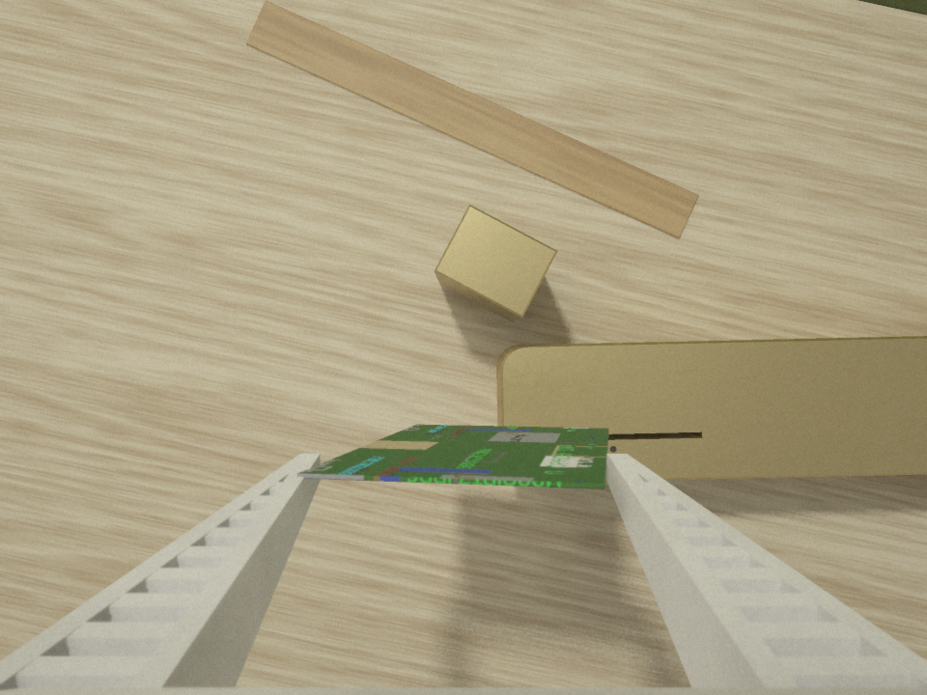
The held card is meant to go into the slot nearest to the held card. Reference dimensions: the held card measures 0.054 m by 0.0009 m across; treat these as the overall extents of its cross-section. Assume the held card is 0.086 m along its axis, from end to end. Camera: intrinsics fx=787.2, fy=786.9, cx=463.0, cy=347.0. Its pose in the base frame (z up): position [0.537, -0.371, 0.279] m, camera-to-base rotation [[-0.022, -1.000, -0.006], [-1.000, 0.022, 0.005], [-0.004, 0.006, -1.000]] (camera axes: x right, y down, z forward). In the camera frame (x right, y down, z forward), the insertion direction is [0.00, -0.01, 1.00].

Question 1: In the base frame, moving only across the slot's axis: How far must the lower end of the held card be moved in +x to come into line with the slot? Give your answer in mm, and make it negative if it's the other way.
-6.0
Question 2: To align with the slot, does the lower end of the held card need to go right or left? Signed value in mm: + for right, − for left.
32.7
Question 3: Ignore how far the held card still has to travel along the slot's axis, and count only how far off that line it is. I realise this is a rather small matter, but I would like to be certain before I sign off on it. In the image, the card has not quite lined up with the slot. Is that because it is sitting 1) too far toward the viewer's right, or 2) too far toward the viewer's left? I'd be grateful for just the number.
2
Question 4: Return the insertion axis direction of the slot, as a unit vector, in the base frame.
[0.00, 0.00, -1.00]
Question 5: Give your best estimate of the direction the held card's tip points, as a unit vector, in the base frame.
[0.00, -0.19, -0.98]
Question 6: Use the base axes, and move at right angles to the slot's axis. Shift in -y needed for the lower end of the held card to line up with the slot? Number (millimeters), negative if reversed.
32.6
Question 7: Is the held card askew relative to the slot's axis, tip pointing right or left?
right
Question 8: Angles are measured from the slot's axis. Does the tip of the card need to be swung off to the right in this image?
No.
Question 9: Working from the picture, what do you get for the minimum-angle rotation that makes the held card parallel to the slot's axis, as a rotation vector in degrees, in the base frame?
[11, 0, 0]
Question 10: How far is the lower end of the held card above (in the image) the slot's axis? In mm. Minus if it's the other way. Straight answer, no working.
5.3
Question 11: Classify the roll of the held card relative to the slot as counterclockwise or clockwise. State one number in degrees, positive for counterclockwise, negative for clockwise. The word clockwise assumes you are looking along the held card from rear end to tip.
-1
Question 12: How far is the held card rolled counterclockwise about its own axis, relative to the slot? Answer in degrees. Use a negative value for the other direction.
-1
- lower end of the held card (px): [510, 427]
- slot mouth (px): [612, 437]
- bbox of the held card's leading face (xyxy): [421, 424, 603, 431]
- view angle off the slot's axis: 12°
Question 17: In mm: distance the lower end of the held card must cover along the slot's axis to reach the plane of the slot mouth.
Hard to tell when looking along the axis: probably 9 to 35 mm. A look from the side would settle it.
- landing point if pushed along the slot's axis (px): [506, 419]
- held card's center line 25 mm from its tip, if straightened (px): [516, 438]
